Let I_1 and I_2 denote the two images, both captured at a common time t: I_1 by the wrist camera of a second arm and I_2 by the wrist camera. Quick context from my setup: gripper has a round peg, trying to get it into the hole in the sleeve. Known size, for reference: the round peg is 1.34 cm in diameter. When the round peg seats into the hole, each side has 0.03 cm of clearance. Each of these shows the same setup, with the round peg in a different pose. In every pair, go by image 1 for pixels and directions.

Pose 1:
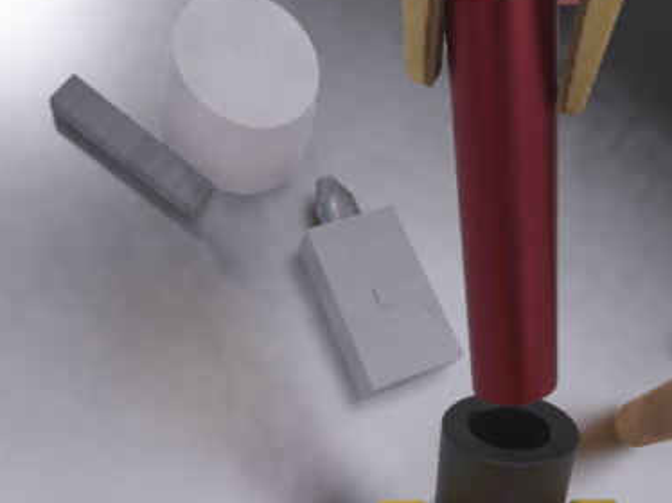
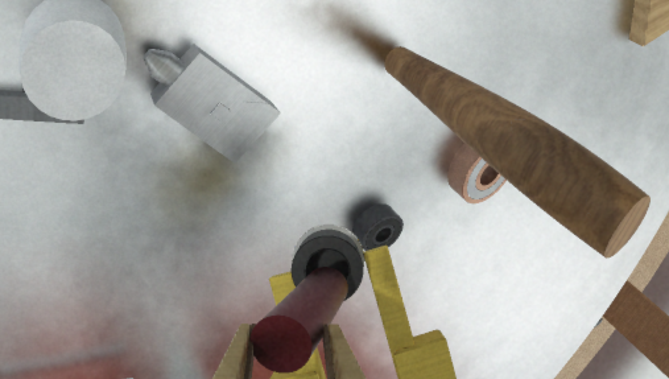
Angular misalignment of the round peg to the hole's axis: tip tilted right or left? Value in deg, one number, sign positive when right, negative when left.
+10

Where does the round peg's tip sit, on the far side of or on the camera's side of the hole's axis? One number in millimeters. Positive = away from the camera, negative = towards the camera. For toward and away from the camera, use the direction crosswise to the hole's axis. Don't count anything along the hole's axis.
-4

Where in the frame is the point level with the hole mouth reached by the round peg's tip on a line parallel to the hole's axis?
(506, 435)

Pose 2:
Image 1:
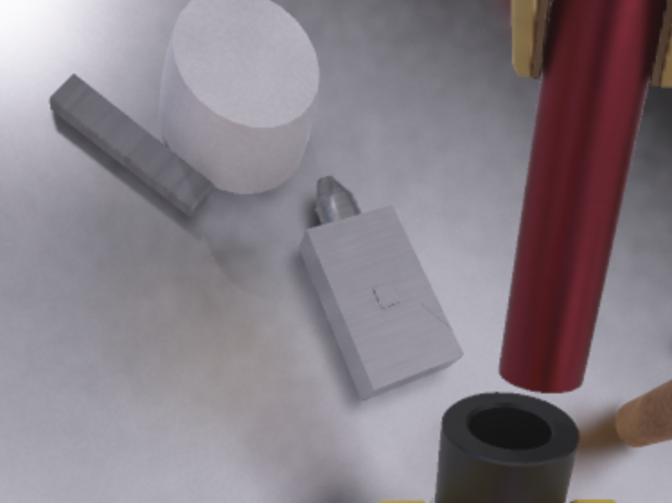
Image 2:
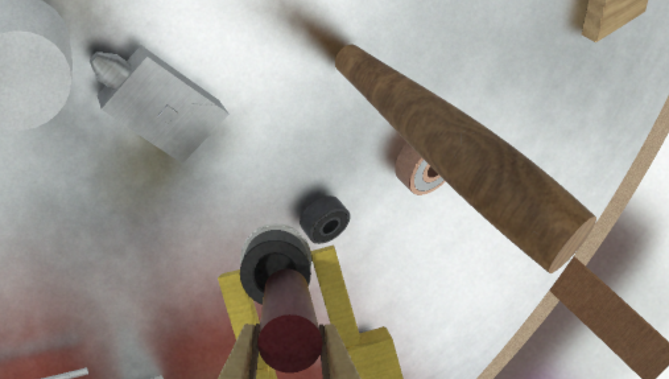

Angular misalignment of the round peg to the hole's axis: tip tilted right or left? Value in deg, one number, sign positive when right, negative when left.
0

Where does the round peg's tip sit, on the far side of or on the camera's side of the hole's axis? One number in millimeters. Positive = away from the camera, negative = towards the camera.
-2

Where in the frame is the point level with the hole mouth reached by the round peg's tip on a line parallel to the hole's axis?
(530, 434)
